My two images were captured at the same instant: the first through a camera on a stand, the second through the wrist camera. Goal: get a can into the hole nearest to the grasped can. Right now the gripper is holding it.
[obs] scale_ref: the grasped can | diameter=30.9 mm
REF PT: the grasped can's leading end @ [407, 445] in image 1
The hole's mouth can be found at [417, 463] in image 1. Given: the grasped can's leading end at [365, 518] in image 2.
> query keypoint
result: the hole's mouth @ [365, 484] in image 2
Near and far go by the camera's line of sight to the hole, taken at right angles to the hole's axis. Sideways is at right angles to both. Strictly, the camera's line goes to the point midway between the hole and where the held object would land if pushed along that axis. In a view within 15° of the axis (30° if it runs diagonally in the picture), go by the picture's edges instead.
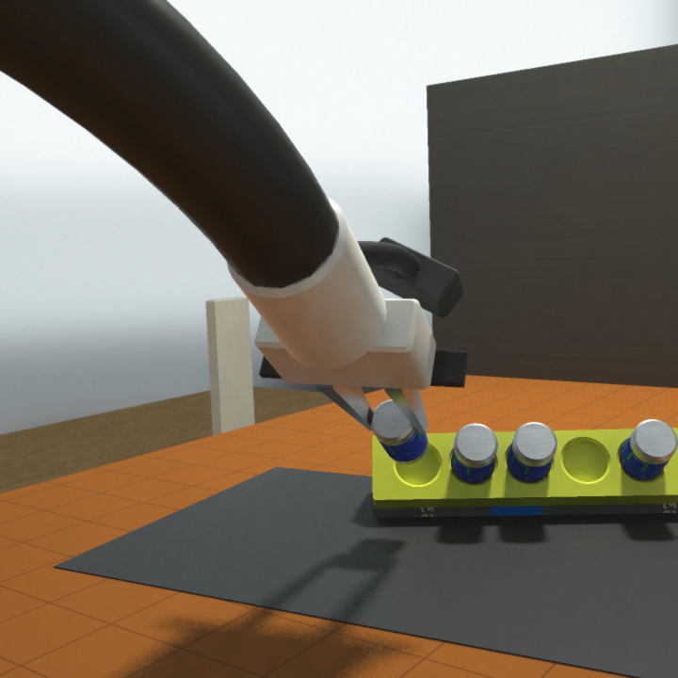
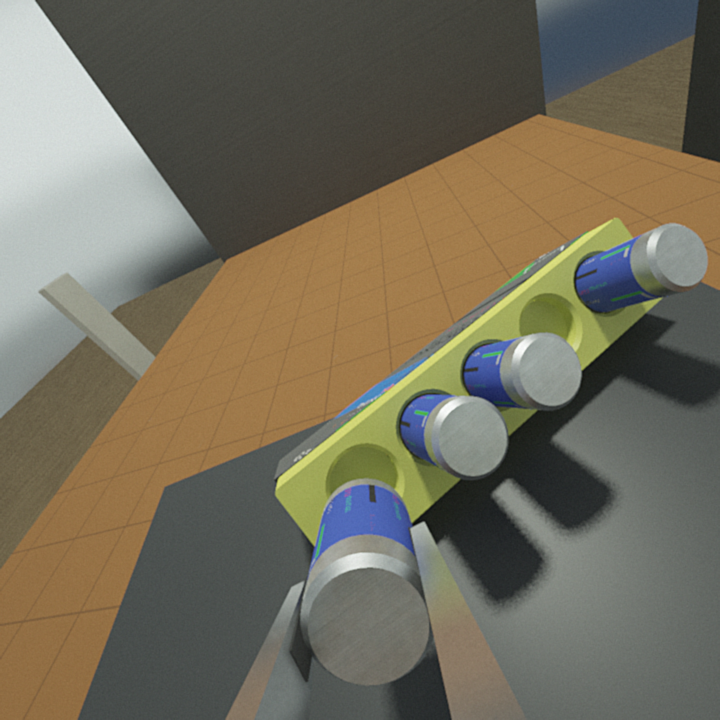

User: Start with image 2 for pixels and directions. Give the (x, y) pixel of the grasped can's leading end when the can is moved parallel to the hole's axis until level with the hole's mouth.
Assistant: [351, 491]

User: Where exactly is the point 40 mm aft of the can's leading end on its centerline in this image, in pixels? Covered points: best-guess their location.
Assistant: [367, 597]

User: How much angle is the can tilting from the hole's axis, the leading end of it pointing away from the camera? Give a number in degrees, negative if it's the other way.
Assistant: -1

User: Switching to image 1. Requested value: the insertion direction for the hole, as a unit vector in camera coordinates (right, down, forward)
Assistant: [0.07, 0.47, 0.88]

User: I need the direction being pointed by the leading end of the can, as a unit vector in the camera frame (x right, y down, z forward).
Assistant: [0.27, 0.46, 0.85]

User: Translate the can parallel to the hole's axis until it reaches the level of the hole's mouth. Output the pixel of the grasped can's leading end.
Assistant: [408, 461]

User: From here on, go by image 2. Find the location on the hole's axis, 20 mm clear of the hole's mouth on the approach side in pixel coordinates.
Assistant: [374, 497]

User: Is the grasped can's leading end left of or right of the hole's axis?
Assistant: left

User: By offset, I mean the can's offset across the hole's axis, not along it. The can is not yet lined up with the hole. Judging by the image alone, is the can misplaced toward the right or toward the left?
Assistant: Toward the left

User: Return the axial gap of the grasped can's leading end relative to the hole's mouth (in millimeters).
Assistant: 34.8 mm

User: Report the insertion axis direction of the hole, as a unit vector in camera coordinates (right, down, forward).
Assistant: [-0.16, 0.09, 0.98]

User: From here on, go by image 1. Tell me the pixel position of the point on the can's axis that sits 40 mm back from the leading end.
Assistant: [394, 424]

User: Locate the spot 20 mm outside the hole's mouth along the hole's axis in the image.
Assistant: [417, 453]

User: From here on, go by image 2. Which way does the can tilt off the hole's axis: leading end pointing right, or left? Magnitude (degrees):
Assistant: right, 12°

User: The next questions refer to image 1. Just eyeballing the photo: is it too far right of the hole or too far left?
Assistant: It's too far left.

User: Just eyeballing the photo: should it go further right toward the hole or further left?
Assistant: It should go further right.
